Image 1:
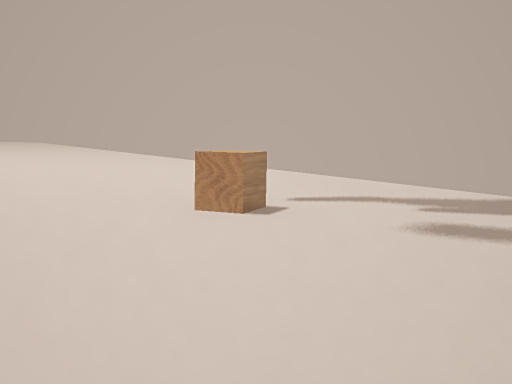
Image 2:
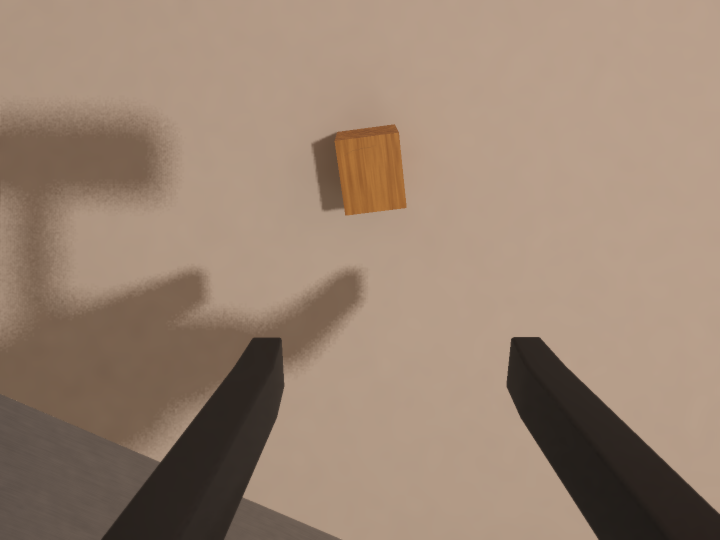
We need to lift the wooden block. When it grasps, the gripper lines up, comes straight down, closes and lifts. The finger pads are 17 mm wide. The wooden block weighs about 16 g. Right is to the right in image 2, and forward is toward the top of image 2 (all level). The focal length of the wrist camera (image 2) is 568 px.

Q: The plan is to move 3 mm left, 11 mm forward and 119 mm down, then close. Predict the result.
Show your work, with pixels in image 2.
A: Open fingertips: (306, 216) and (442, 216)
Their height above the table: 10 mm
Way in: clear.
The fingers overlap it by 20 mm from their tips.
They meet a corner or a slope.
That's too steep for friction to hold.
Answer: It slips out as the fingers close.

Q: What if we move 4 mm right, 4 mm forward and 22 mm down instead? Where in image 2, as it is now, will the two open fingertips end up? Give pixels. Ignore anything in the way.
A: (304, 316) and (506, 316)

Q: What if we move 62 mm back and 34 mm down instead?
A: (302, 459) and (471, 459)

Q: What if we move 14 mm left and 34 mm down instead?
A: (254, 312) and (443, 312)

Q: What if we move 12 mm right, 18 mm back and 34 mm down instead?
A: (332, 357) and (514, 357)
